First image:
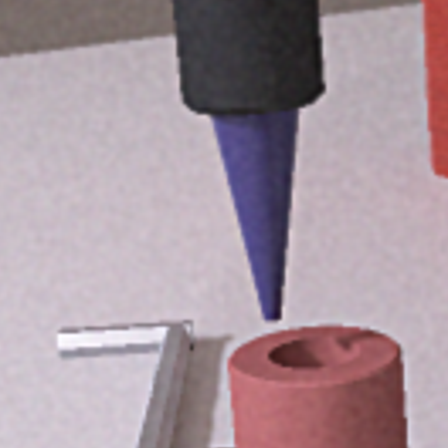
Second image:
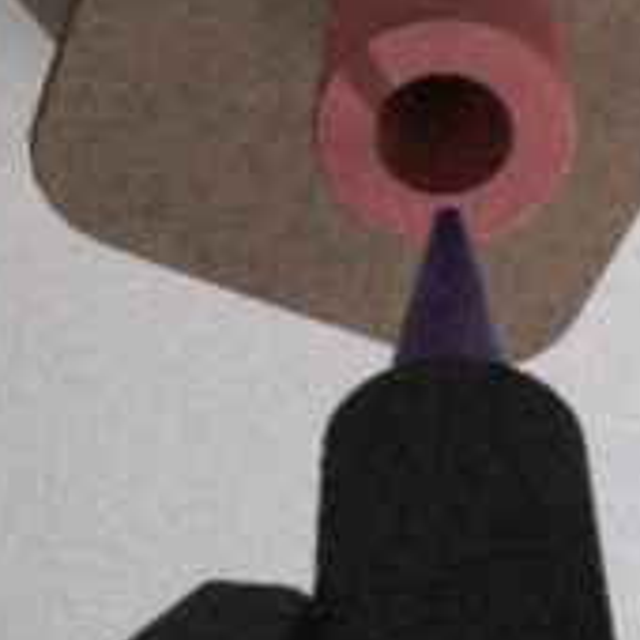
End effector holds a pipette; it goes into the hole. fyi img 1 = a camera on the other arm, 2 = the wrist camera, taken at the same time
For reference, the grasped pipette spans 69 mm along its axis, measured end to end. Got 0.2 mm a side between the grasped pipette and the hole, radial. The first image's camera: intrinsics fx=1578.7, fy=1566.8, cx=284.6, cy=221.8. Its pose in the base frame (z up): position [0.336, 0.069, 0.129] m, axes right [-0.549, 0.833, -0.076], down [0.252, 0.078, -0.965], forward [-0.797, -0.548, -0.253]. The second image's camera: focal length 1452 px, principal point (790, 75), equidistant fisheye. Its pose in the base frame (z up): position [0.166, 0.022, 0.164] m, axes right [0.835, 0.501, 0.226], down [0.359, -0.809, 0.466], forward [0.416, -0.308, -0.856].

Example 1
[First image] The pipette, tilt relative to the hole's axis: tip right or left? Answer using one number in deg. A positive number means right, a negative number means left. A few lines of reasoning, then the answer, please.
Tip at (272, 319)
30 mm back along its center line: (251, 66)
If it were straight, that would be at (251, 66)
The difference has a component of 0.5 px left
At about 8.91 px/mm, that's 0.5 / 8.91 = 0.1 mm
Its rear end leans asin(0.1 / 30) = 0° that way
Answer: 0

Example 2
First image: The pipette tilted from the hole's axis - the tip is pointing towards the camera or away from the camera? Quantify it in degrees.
towards, 1 degree

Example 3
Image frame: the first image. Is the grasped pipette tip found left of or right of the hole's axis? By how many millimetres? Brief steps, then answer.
Tip at (272, 319), hole at (314, 352)
Gap along the axis ≈ 4.4 mm
Pushed straight in, it lands at (275, 354)
Its miss has a component of 39.1 px left
Scale that way ≈ 8.52 px/mm
Offset = 39.1 / 8.52 = 4.6 mm
Answer: left, 4.6 mm
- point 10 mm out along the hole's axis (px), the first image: (308, 271)
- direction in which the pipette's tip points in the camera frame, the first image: [0.08, 0.97, 0.23]
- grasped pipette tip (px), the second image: (448, 217)
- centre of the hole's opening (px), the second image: (443, 136)
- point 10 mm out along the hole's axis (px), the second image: (446, 207)
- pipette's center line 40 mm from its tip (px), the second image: (462, 625)
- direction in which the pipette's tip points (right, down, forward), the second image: [-0.20, -0.47, 0.86]
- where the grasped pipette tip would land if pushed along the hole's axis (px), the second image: (446, 187)
